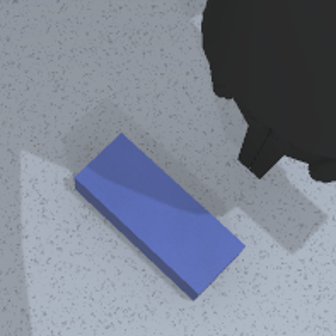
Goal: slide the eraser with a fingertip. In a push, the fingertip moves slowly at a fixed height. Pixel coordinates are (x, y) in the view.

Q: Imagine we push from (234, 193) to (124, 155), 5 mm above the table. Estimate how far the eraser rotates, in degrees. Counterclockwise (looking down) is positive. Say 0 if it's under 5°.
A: 12
